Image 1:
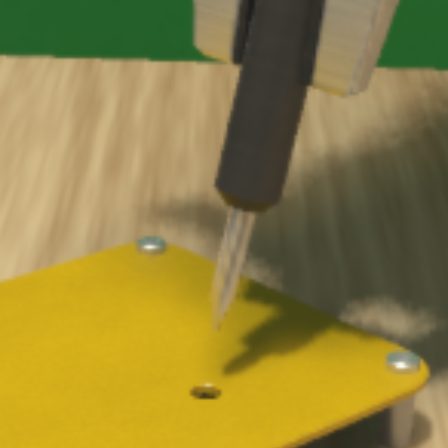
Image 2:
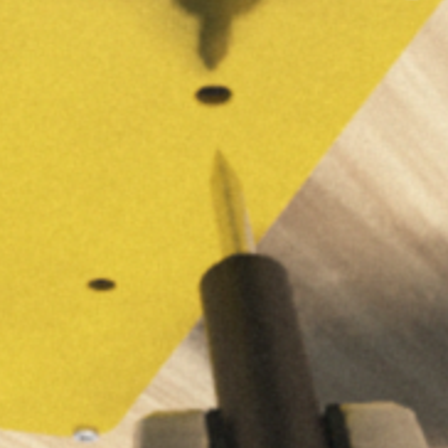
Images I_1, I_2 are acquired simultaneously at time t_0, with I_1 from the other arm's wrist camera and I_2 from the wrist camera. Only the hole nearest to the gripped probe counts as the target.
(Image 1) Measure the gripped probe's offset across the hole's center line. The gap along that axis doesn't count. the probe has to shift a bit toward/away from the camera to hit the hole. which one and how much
toward, 1.5 mm

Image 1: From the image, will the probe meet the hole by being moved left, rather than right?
Yes

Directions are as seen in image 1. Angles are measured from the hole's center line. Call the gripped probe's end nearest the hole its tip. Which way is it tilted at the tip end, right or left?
left

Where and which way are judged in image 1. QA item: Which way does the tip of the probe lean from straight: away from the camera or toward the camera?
The tip leans 11° toward the camera.

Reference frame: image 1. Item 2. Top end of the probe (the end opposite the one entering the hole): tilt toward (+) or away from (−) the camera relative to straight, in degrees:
-11°

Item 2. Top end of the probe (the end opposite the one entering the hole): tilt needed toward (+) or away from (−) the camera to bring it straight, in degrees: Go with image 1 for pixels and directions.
11°
